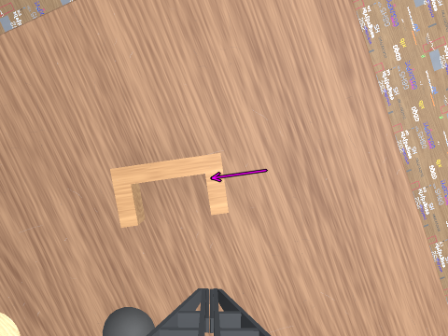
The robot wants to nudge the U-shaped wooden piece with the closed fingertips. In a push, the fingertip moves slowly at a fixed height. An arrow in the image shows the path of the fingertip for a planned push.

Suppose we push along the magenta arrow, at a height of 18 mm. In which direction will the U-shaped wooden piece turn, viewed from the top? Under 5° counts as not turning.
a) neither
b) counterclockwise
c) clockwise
a
